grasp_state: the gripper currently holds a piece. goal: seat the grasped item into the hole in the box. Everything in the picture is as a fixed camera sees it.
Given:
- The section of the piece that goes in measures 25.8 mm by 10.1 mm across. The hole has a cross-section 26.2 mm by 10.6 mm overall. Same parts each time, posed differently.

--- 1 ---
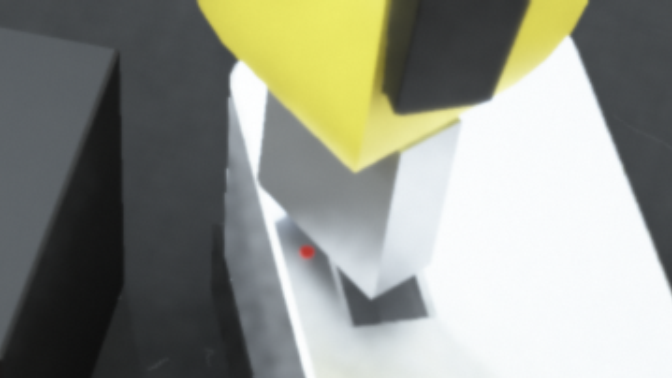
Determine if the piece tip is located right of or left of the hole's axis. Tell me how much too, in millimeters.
Left, 4.3 mm
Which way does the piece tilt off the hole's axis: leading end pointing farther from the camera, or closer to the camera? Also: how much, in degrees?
Closer, 1 degree
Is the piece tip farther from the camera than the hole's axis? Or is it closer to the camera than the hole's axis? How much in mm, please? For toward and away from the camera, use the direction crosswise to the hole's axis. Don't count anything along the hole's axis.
Closer, 0.9 mm
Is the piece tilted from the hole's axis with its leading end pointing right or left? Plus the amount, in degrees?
Left, 2 degrees
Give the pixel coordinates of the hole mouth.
(370,244)

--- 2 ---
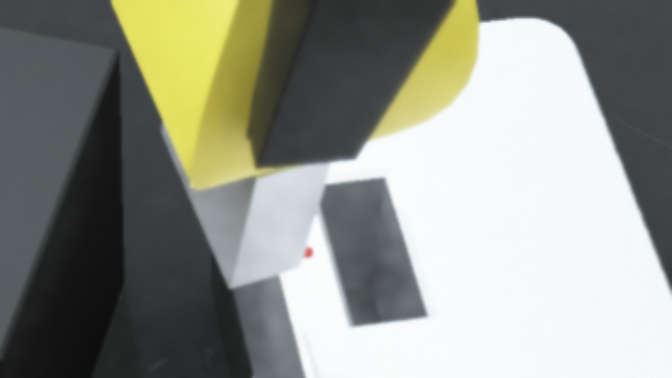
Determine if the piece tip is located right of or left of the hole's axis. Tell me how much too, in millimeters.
Left, 19.9 mm
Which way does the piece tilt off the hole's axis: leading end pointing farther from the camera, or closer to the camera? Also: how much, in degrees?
Farther, 10 degrees
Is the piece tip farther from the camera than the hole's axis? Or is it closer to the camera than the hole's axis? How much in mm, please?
Closer, 2.2 mm
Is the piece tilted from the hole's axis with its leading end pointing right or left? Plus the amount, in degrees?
Left, 6 degrees
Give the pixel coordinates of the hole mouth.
(370,244)

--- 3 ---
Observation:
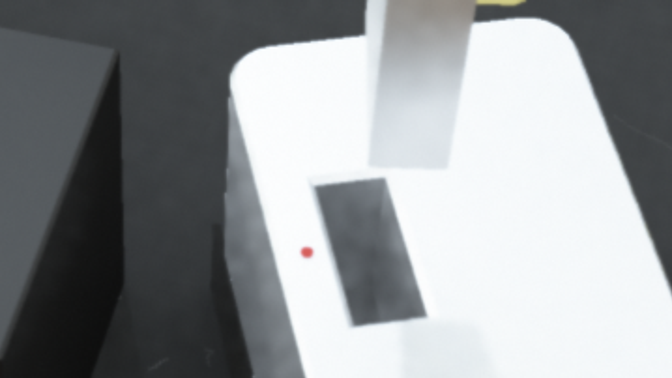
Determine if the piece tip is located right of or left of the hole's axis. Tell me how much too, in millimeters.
Right, 2.0 mm
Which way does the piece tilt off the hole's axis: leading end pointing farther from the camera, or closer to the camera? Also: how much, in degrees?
0 degrees
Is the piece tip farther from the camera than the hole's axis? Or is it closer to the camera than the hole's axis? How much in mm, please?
Closer, 0.3 mm
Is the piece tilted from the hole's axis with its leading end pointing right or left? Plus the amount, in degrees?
0 degrees
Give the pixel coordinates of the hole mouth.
(370,244)

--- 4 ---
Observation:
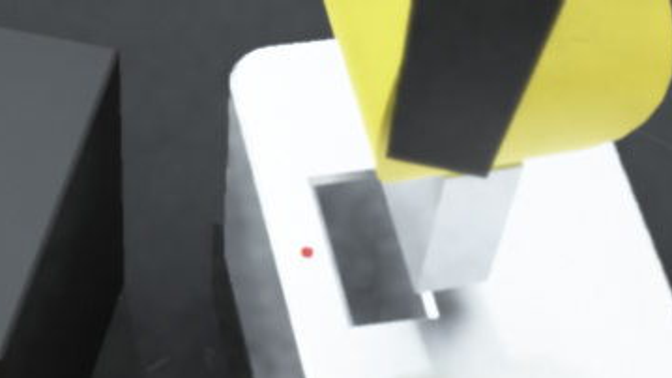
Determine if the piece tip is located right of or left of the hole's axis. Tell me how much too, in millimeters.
Right, 7.0 mm
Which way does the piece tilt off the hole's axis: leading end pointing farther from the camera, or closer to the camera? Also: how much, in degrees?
Farther, 9 degrees
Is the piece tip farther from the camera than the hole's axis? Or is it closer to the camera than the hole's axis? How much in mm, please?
Farther, 2.4 mm
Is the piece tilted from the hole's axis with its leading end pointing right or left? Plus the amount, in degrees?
Left, 3 degrees
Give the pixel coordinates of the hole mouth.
(370,244)

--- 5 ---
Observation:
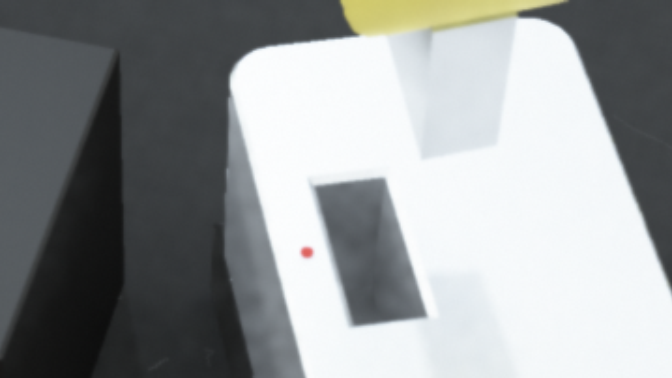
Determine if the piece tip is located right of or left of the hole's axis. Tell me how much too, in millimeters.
Right, 5.4 mm
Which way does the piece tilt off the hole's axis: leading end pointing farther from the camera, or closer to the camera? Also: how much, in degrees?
Farther, 11 degrees
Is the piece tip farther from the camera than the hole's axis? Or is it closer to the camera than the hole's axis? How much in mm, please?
Farther, 7.8 mm
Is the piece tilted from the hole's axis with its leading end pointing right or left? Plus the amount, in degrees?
Right, 2 degrees
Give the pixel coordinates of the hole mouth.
(370,244)

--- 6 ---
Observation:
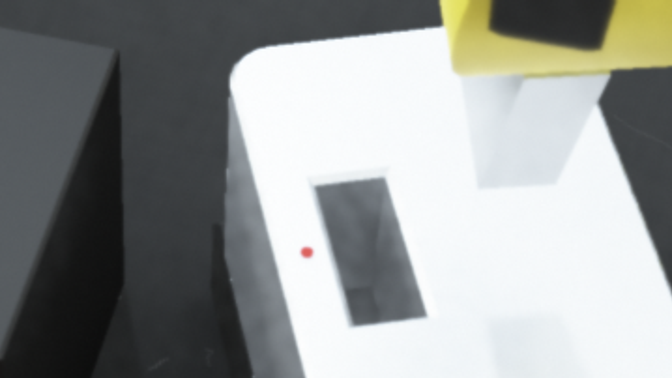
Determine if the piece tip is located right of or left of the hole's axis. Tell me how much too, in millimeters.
Right, 14.1 mm
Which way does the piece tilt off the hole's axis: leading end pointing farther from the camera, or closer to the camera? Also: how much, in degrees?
Farther, 14 degrees
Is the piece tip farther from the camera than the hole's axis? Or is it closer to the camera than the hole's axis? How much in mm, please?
Farther, 4.0 mm
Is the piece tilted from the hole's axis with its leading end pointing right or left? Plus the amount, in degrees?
Left, 6 degrees
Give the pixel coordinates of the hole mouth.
(370,244)

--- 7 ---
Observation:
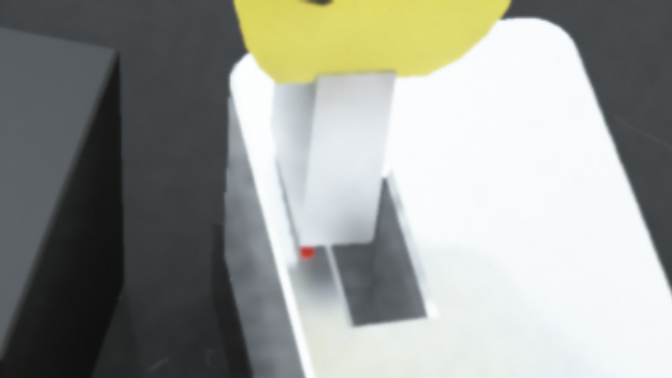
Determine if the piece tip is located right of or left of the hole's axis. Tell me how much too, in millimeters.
Left, 8.0 mm
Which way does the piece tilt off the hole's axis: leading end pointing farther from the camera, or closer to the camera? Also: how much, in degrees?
Closer, 8 degrees
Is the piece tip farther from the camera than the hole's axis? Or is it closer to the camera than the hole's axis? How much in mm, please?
Farther, 6.4 mm
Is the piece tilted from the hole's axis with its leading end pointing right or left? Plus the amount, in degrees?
Left, 1 degree
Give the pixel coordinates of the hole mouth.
(370,244)

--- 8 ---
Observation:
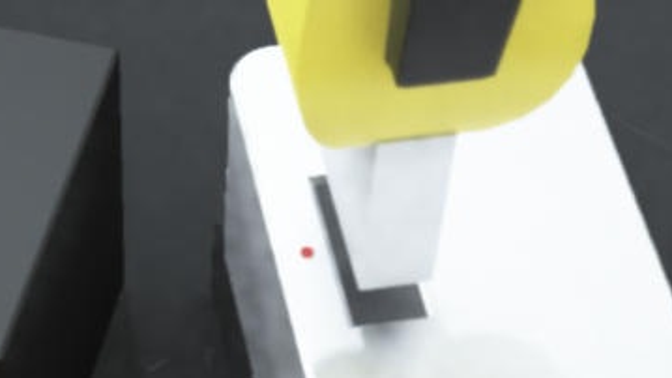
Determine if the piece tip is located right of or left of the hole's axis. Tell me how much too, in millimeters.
0.0 mm
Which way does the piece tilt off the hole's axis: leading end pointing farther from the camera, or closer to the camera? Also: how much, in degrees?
0 degrees
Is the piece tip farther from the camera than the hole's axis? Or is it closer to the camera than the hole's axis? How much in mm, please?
0.0 mm
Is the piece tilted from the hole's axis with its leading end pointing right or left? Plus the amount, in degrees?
0 degrees
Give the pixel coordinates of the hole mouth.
(370,244)
